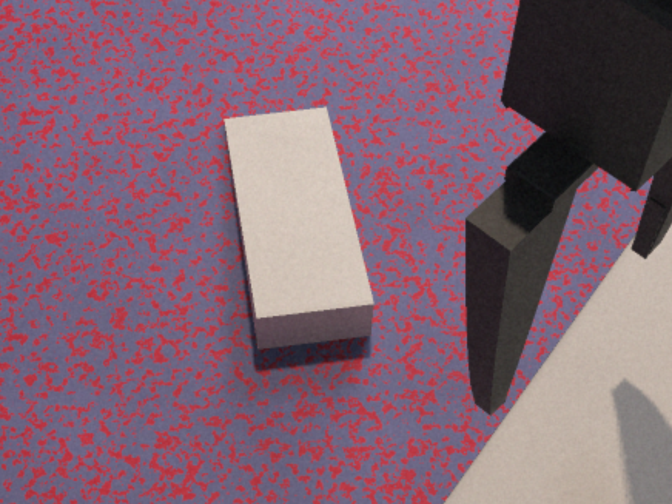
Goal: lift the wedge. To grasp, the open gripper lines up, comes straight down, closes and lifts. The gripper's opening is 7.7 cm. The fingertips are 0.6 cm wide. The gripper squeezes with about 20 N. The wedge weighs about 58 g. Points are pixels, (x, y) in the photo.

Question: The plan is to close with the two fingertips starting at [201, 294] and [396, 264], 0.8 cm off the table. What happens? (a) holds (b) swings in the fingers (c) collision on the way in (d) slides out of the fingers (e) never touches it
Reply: a
